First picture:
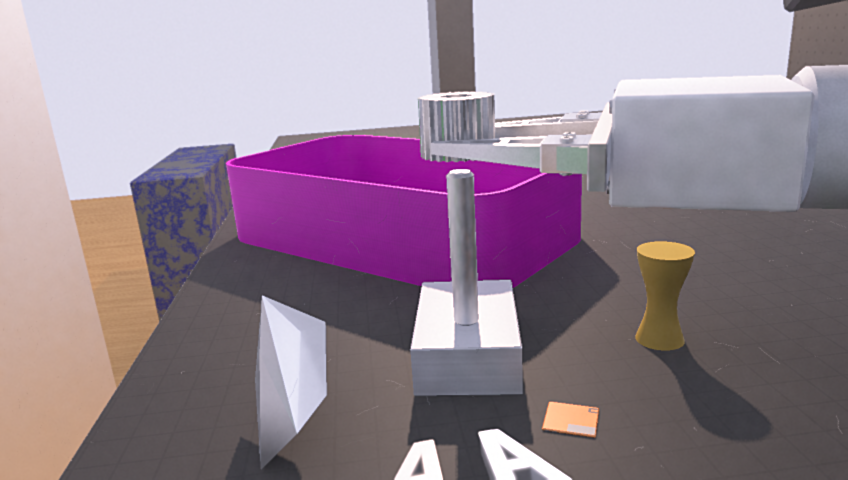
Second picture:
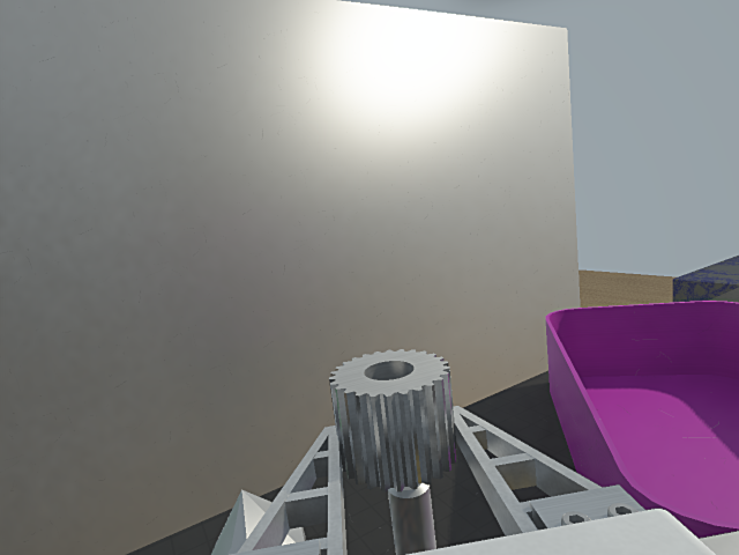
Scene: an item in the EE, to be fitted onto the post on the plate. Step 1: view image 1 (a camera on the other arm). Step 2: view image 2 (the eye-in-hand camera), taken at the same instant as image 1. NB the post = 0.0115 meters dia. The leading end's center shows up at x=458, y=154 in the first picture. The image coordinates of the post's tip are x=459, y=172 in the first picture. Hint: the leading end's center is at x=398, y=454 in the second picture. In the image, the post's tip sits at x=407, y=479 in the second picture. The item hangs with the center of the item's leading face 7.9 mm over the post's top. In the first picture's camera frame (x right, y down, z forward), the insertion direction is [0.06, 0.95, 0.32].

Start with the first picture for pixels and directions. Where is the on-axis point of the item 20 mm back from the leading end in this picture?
x=456, y=105

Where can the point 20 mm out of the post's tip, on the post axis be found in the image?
x=457, y=124

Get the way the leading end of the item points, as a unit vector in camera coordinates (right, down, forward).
[0.05, 0.95, 0.31]

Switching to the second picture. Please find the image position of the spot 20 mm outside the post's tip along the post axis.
x=399, y=411

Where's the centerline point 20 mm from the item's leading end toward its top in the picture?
x=390, y=384

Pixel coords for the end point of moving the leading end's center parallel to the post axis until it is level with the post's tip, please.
x=401, y=480

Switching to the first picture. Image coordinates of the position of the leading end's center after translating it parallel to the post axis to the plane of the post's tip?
x=459, y=172

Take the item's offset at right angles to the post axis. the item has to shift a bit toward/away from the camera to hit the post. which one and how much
away, 1.6 mm

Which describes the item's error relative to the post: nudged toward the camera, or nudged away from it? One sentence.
It's nudged toward the camera.
